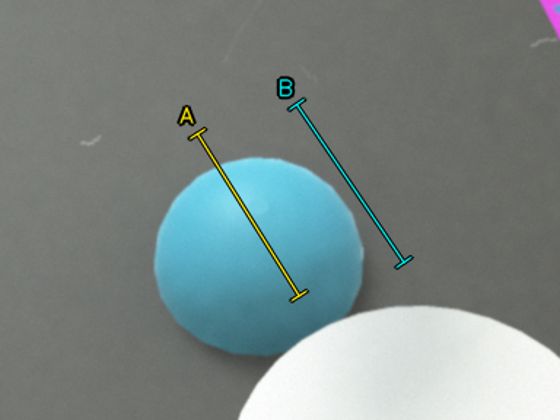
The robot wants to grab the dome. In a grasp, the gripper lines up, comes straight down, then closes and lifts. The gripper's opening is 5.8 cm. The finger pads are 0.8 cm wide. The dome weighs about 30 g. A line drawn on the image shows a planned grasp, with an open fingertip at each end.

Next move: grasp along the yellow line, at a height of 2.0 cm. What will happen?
It slips out of the fingers as they lift.
